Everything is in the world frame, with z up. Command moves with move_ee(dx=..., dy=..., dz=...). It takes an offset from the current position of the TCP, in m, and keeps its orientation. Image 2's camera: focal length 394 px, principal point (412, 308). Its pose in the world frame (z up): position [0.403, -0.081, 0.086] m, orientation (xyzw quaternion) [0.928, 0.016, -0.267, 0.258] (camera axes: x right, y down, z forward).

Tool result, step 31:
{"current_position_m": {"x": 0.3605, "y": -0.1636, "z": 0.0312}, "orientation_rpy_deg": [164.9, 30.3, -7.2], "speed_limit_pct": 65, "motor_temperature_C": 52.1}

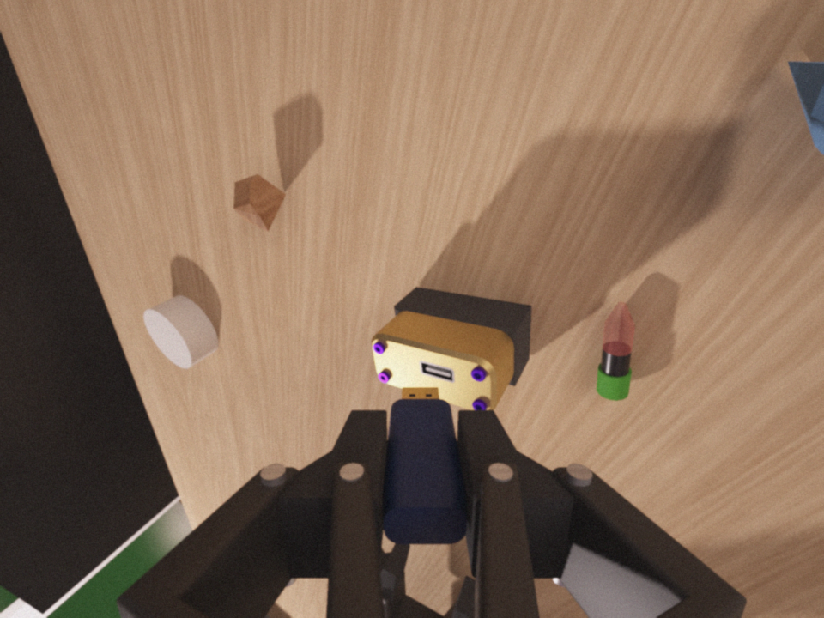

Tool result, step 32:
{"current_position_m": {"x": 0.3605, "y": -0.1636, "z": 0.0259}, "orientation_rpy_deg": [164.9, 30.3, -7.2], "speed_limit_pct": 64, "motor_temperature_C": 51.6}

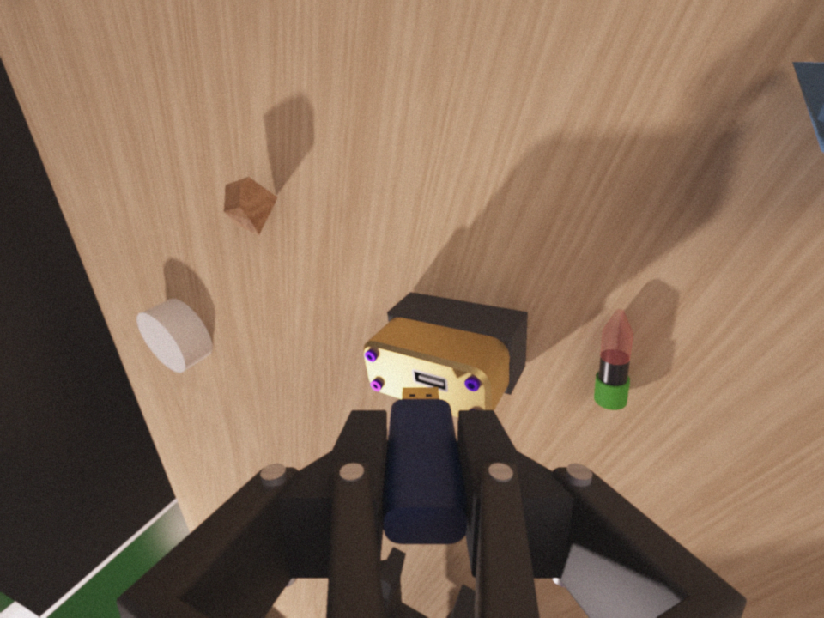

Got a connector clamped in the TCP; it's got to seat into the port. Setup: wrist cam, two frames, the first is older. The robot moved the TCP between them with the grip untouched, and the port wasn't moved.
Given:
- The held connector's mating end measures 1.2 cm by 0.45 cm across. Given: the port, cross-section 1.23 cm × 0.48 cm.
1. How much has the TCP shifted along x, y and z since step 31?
{"x": 0.0000, "y": 0.0000, "z": -0.0053}
